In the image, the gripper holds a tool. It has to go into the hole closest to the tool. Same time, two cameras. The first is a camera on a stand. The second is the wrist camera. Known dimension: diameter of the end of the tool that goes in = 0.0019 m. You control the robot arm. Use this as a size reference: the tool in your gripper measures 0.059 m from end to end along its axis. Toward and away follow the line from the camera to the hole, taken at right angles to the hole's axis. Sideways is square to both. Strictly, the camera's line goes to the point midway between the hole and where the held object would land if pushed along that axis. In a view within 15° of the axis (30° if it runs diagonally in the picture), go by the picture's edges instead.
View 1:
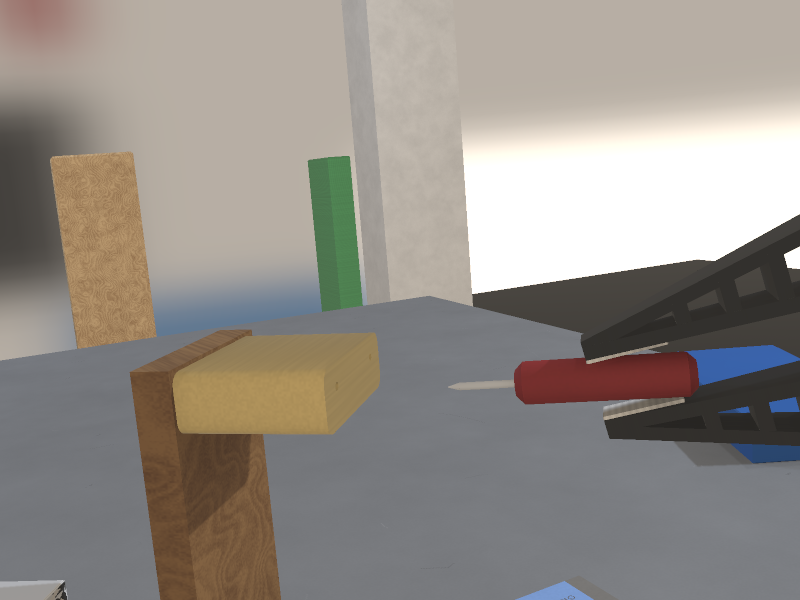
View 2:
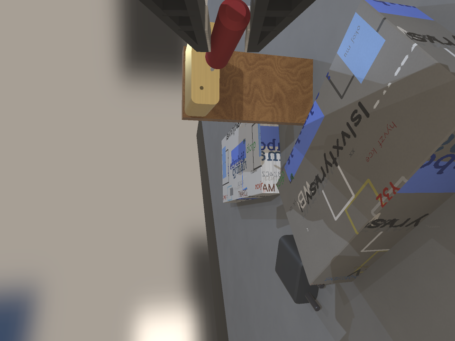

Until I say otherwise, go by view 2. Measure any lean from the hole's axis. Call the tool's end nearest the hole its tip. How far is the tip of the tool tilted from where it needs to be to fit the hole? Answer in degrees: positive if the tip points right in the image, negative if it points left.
+2.3°
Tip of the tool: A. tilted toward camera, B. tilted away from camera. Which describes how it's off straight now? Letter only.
B
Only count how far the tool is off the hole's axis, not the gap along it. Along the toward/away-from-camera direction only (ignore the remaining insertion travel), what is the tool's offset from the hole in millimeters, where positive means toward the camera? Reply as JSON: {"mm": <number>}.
{"mm": -1.0}
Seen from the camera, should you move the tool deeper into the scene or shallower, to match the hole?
Shallower
